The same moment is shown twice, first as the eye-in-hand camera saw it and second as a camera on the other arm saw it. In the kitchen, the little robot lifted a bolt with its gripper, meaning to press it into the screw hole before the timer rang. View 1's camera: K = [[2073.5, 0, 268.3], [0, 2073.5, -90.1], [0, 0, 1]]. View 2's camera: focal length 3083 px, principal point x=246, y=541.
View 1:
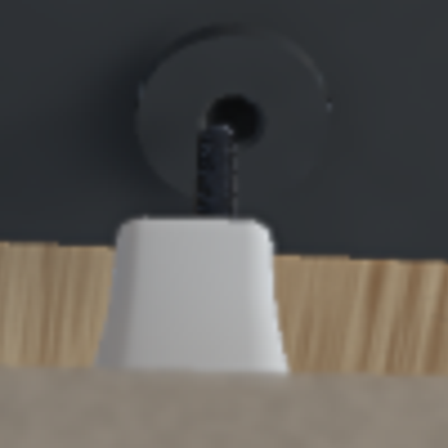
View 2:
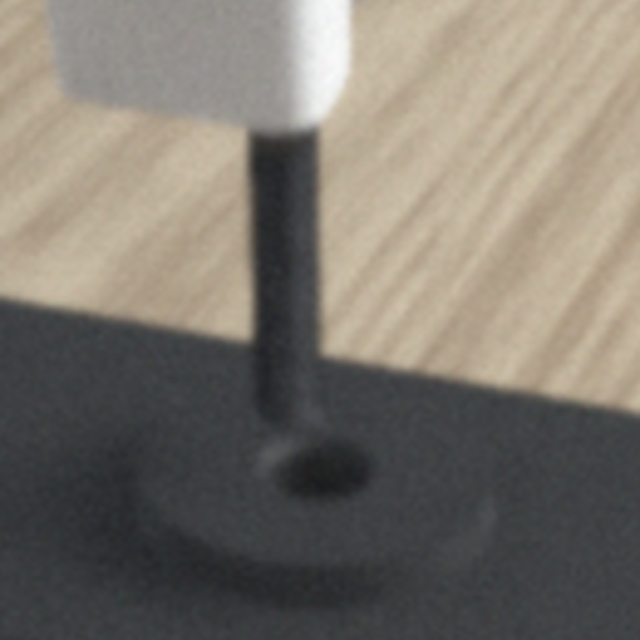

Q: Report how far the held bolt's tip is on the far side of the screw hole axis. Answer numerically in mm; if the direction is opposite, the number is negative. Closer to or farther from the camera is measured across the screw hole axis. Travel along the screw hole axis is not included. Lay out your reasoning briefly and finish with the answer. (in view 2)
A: View 2: tip at x=288, y=409, screw hole at x=316, y=467
View 1: tip at x=216, y=138, screw hole at x=232, y=122
Let g be the gap along the axis, d the offset away from view 2's camera, and s the offset to the right in view 2
s ≈ -1.3 mm
In view 2 it looks 2.4 mm out along the axis: 0.85 g + 0.52 d = 2.4
In view 1 it looks 1.3 mm out along the axis: 0.49 g - 0.85 d - 0.21 s = 1.3
Solving: g = 2.6 mm, d = 0.3 mm
So: +0.3

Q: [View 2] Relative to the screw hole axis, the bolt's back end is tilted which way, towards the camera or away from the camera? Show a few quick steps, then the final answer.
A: Tip at x=288, y=409
10 mm back along its center line: x=284, y=215
If it were straight, that would be at x=294, y=198
The difference has a component of 15.3 px towards the camera
At about 11.16 px/mm, that's 15.3 / 11.16 = 1.4 mm
Its back end leans asin(1.4 / 10) = 8° that way, so its tip points away from the camera
So: towards

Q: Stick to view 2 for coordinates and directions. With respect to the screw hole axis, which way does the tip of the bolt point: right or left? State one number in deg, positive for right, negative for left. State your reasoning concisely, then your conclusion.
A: Tip at x=288, y=409
10 mm back along its center line: x=284, y=215
If it were straight, that would be at x=294, y=198
The difference has a component of 9.1 px left
At about 24.56 px/mm, that's 9.1 / 24.56 = 0.4 mm
Its back end leans asin(0.4 / 10) = 2° that way, so its tip points right
So: +2

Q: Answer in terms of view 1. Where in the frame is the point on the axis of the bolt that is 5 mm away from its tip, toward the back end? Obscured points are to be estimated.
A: x=215, y=179

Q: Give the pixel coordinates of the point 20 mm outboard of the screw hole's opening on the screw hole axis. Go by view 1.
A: x=232, y=260

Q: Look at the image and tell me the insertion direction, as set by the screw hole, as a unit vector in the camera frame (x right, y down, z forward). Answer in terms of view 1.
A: [-0.01, -0.39, 0.92]

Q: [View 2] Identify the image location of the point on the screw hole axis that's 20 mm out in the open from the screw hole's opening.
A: x=330, y=36

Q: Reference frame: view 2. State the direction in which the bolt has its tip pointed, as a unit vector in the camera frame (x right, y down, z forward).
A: [0.03, 0.76, 0.65]

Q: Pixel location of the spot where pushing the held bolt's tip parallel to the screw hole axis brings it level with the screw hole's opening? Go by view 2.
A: x=287, y=462

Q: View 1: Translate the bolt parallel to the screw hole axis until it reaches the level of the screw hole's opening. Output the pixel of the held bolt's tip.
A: x=216, y=122

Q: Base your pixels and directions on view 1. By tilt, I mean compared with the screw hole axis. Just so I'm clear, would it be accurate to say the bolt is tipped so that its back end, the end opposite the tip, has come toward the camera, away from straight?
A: No

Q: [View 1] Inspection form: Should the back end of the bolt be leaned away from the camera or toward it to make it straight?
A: The back end should be leaned 8° toward the camera.

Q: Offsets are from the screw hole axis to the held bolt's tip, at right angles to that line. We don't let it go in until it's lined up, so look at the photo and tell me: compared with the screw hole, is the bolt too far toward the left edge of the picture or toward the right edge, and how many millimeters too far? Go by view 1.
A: Toward the left edge, 1.3 mm

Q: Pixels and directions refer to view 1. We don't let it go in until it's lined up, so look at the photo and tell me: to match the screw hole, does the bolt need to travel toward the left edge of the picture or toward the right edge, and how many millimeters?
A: Toward the right edge, 1.3 mm
